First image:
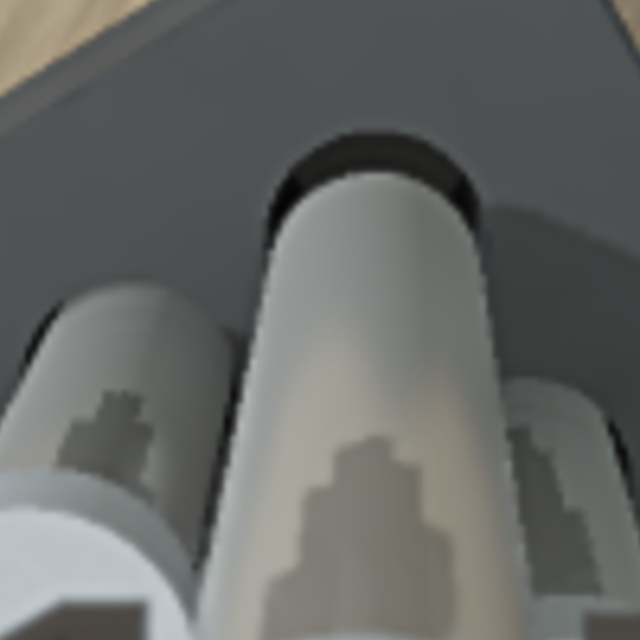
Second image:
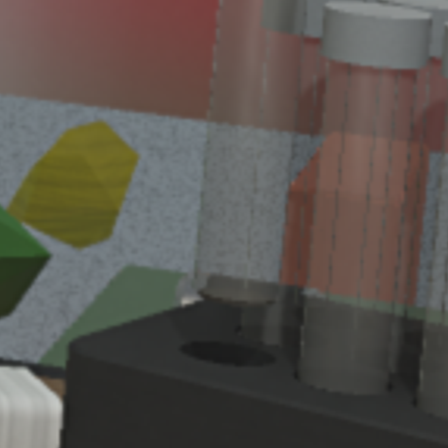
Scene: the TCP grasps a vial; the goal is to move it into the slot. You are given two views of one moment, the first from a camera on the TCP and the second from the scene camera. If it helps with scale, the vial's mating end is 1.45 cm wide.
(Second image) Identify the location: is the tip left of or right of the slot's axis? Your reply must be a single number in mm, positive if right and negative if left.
0.4
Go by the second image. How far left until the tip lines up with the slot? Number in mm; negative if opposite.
0.4
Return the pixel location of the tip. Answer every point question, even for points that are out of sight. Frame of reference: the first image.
(375, 276)
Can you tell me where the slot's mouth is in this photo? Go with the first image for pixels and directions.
(376, 243)
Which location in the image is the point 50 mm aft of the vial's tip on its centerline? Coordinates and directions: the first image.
(370, 464)
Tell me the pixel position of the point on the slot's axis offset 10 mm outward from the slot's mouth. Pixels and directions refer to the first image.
(375, 270)
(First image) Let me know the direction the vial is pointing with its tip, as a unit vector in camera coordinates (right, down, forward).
[0.02, -0.34, 0.94]
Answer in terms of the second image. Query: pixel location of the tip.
(235, 297)
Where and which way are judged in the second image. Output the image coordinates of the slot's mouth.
(227, 353)
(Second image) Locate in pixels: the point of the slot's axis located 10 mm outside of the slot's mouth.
(233, 296)
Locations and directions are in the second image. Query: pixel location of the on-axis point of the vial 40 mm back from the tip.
(257, 64)
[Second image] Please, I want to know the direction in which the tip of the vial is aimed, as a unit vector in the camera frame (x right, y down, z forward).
[-0.08, 0.99, 0.07]
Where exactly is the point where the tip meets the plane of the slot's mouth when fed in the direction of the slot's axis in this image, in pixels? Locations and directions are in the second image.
(229, 353)
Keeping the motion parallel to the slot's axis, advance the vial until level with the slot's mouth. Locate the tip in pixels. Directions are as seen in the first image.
(375, 249)
